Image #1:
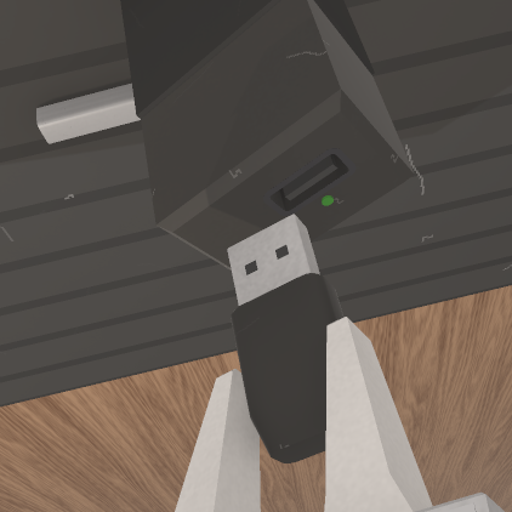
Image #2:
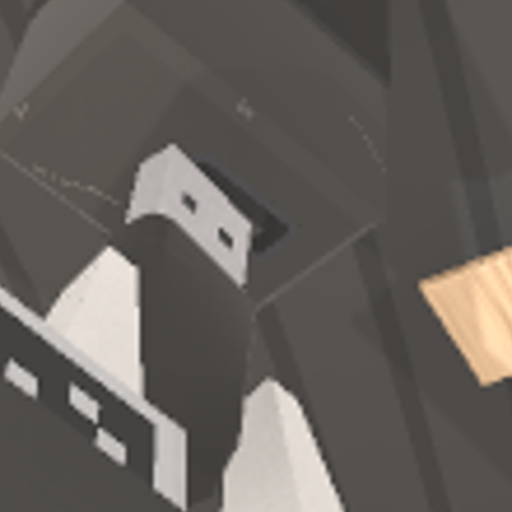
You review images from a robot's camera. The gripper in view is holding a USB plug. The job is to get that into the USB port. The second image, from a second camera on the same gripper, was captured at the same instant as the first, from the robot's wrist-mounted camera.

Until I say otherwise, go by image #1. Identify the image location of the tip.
[266, 237]
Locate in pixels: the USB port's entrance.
[309, 183]
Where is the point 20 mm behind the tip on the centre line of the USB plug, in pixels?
[293, 348]
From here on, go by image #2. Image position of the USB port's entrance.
[231, 208]
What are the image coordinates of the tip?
[196, 194]
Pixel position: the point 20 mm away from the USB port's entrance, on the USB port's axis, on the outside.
[212, 338]
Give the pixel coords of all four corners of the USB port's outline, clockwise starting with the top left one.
[170, 186], [203, 158], [292, 229], [257, 255]
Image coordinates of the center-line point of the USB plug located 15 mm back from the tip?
[177, 297]
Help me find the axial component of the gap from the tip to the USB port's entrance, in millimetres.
8.6 mm
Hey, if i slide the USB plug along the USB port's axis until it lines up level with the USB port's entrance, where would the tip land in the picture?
[205, 143]
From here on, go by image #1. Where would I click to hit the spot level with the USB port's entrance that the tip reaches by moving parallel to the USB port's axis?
[256, 196]
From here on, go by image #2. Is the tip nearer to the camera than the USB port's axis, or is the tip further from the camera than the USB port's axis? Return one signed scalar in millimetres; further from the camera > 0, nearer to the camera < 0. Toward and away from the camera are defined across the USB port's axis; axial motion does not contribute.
-7.9
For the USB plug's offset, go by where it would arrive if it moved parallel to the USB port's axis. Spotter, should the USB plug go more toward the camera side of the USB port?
No
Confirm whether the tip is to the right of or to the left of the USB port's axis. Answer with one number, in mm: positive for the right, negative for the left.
-3.8
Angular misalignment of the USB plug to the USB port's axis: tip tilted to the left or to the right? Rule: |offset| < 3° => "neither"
neither
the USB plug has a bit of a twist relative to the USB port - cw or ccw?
cw
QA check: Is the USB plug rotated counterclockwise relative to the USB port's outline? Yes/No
No
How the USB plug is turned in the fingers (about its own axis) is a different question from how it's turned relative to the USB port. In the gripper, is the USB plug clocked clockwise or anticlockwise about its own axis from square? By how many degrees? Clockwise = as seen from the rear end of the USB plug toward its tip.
clockwise, 8°
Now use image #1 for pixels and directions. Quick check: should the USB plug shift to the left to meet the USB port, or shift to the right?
It should shift to the right.
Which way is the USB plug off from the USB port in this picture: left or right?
left
